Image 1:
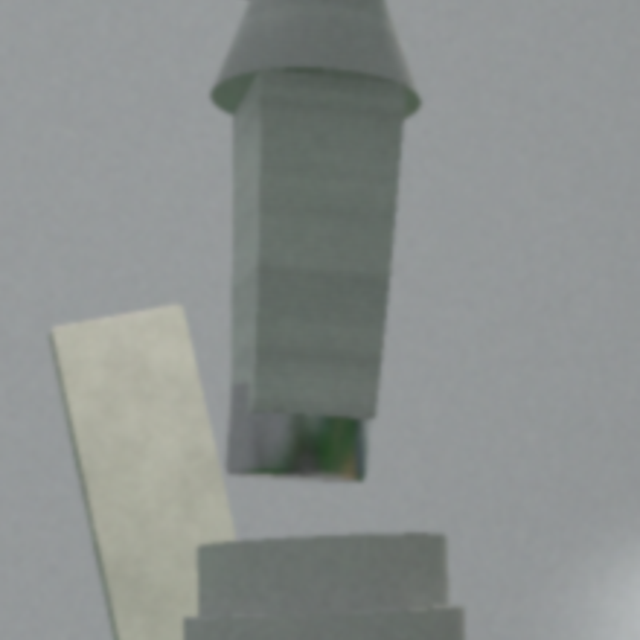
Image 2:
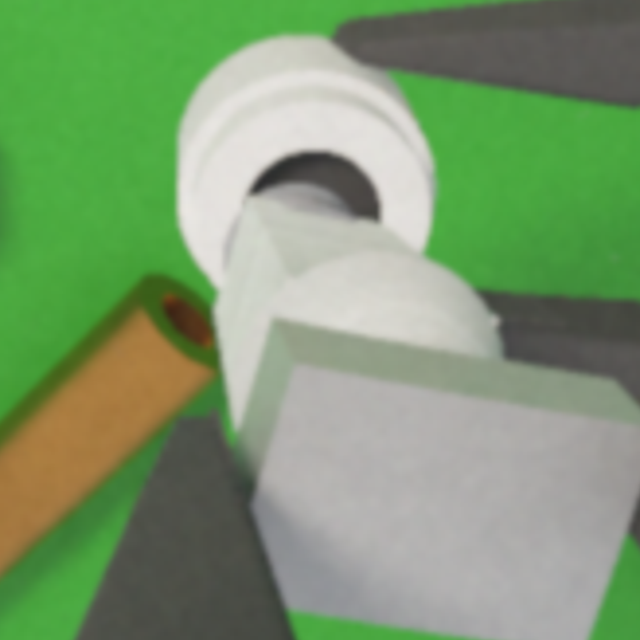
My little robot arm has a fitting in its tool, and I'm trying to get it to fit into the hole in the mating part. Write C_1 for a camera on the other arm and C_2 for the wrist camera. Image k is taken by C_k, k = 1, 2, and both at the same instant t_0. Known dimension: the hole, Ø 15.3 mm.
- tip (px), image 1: [295, 478]
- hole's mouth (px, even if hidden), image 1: [321, 542]
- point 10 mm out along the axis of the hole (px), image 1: [318, 445]
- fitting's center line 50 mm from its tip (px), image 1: [318, 19]
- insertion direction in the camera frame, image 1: [0.00, 0.95, -0.31]
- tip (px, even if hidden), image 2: [291, 251]
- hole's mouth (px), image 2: [311, 216]
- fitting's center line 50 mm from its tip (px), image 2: [392, 425]
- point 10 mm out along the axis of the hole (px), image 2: [318, 248]
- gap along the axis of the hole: 7 mm
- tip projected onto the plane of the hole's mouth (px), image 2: [288, 230]
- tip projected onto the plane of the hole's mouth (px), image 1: [297, 544]

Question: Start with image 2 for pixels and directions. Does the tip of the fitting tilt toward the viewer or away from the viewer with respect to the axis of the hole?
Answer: away

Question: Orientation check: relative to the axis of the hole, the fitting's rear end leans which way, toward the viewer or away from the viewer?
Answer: toward

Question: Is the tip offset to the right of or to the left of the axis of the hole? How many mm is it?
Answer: left, 3 mm

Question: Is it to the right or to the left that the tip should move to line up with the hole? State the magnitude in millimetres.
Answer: right, 3 mm

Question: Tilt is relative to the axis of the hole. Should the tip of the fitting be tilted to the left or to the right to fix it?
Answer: The tip should be tilted to the right.

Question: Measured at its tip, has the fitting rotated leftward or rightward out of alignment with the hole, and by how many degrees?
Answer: Leftward, 6°

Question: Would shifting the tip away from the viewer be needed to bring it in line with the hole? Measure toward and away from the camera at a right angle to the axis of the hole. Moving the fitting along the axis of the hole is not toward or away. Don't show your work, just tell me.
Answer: no

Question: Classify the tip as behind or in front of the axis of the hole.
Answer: behind
